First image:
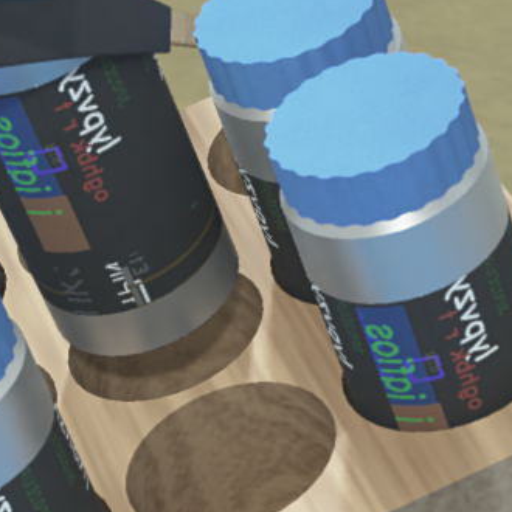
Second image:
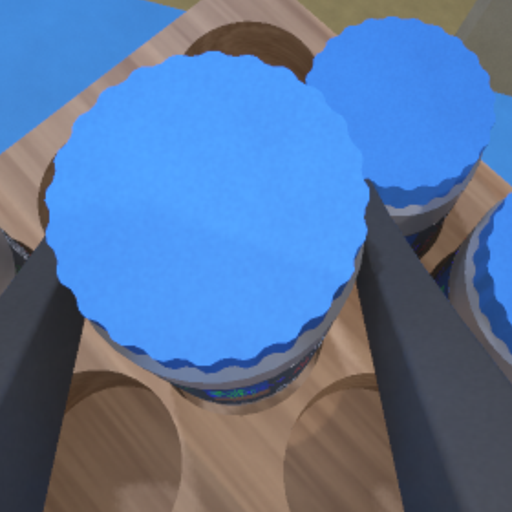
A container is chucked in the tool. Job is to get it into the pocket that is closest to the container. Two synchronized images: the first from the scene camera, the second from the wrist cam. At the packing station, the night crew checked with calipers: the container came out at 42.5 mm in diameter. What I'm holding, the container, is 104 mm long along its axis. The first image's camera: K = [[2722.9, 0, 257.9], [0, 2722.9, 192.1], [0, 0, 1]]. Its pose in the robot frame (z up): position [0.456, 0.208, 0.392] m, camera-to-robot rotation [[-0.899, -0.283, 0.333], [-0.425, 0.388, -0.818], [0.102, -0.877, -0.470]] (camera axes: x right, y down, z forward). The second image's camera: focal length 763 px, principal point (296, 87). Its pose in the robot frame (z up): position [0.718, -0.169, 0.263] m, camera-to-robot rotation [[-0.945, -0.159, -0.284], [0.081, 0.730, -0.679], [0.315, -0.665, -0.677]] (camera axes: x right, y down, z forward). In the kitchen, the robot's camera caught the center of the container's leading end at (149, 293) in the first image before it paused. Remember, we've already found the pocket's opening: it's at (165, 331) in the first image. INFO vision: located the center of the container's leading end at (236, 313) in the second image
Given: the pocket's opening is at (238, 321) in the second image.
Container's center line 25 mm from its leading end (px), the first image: (110, 208)
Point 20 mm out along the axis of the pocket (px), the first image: (136, 262)
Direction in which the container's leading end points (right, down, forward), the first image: [0.30, 0.75, 0.59]
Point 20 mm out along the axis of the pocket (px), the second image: (235, 306)
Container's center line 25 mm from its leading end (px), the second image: (232, 297)
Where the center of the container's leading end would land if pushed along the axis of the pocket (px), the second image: (238, 321)
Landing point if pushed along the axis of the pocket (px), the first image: (165, 331)

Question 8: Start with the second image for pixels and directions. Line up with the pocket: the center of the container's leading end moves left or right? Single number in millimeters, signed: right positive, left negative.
0.0

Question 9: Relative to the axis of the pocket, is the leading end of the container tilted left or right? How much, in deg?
Left, 1 deg

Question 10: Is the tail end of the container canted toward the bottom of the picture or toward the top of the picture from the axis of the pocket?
Down

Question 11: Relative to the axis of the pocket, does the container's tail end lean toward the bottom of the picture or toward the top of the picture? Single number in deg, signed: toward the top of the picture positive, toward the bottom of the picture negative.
-3

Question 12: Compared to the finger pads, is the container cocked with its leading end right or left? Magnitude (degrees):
0 deg

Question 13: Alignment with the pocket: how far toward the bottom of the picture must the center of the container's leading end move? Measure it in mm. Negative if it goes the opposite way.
0.0

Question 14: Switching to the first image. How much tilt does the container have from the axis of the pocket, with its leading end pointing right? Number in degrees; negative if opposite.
1

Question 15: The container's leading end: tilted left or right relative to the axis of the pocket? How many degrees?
Right, 1 deg
